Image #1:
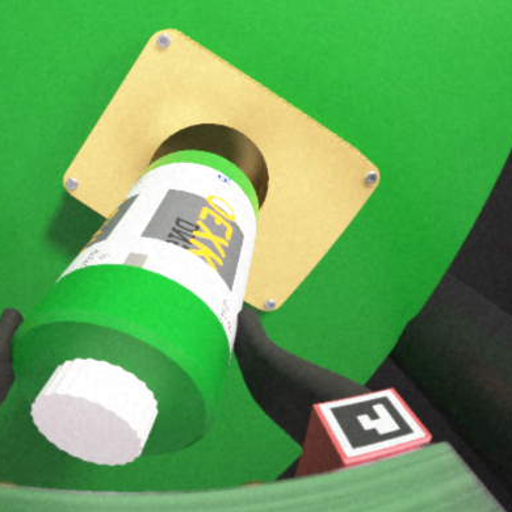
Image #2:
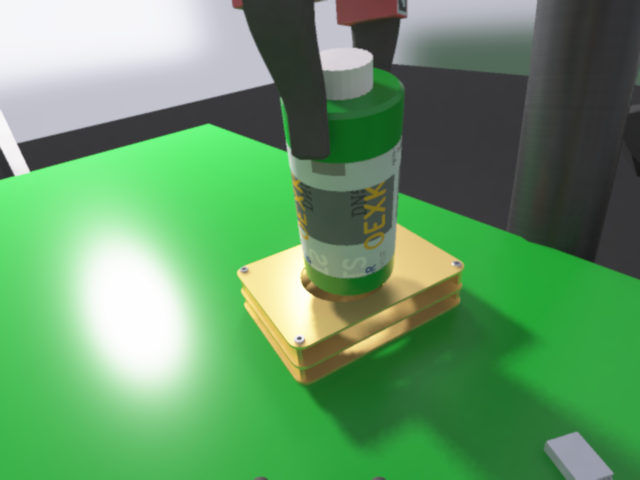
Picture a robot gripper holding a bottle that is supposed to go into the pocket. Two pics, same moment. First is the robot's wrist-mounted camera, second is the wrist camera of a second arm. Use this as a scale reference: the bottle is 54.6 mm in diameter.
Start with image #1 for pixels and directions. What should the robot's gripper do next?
Swing the bottle's back end 9 degrees right and 5 degrees toward the camera, pivoting on its leading end. Move the bottle 4.6 mm right and 6.9 mm toward the camera. Then guide it straight in.
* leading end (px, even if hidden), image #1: x=195, y=207
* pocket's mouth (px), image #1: x=207, y=183
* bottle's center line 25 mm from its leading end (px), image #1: x=183, y=236
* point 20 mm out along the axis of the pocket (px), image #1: x=207, y=199
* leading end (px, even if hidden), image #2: x=349, y=263
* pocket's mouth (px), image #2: x=343, y=274
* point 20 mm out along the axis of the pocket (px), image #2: x=341, y=247
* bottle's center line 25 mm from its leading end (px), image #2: x=347, y=233
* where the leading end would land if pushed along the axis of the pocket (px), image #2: x=349, y=280
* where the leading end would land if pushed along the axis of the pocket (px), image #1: x=196, y=197
